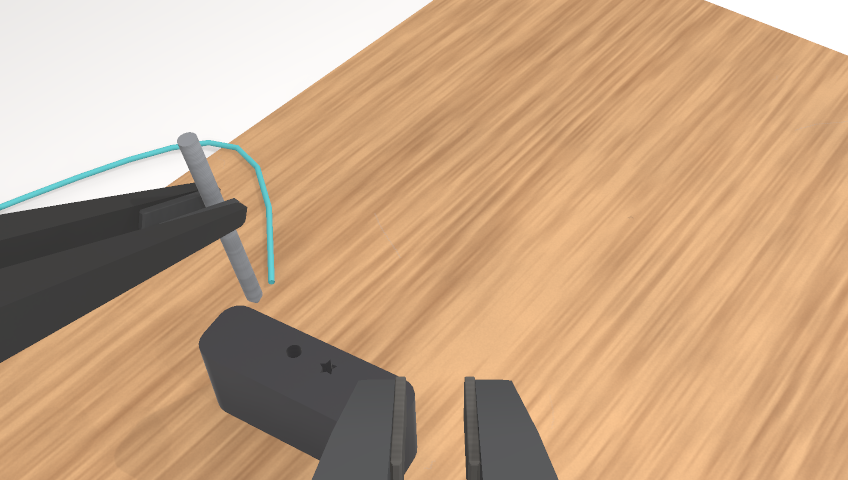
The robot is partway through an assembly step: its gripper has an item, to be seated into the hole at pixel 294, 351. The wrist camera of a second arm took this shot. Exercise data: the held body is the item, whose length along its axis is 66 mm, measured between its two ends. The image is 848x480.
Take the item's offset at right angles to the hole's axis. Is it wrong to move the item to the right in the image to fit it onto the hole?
No

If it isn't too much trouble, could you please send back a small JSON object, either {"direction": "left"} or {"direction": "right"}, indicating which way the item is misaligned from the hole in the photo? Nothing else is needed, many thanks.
{"direction": "left"}

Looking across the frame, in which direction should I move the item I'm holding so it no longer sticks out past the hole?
To the right.

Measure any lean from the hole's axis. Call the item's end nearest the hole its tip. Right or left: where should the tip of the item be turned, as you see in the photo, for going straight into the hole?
left

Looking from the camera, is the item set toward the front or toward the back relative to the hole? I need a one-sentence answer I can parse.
It is set toward the front.

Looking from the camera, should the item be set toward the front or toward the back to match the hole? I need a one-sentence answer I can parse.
It should be set toward the back.
